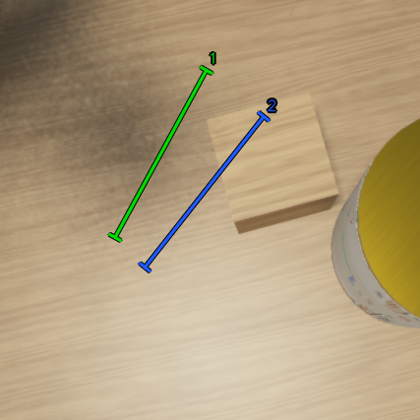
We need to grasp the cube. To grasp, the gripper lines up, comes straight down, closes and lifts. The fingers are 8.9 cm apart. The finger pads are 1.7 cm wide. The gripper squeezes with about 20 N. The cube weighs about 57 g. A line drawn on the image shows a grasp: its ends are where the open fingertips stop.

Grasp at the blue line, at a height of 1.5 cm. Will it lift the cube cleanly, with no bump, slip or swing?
No
